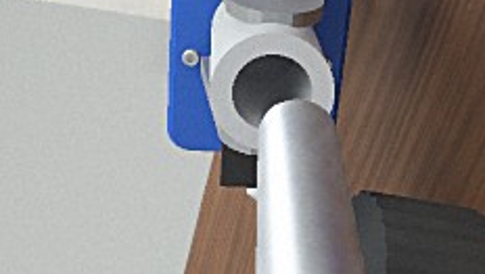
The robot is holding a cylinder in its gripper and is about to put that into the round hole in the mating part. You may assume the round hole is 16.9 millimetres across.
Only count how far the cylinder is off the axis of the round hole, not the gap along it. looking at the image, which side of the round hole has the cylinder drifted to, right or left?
right
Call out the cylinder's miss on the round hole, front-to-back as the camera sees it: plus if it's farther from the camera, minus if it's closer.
-1.0 mm
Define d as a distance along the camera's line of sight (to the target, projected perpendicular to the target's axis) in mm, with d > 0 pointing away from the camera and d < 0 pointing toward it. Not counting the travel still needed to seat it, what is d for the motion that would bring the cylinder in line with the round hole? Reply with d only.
1.0
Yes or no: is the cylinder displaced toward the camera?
Yes
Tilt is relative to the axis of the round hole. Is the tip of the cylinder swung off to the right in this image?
Yes.
